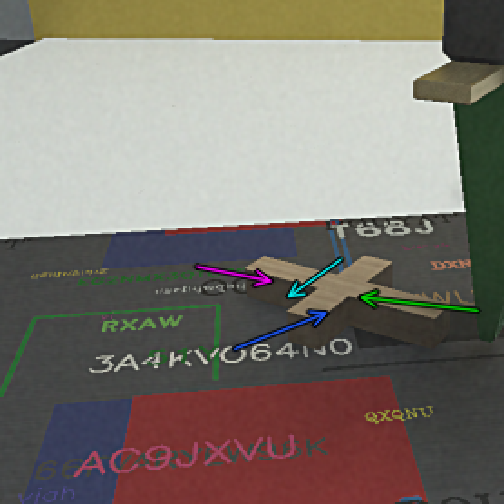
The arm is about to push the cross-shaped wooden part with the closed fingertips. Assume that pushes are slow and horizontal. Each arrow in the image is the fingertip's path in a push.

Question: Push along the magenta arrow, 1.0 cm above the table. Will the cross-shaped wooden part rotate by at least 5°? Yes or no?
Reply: No
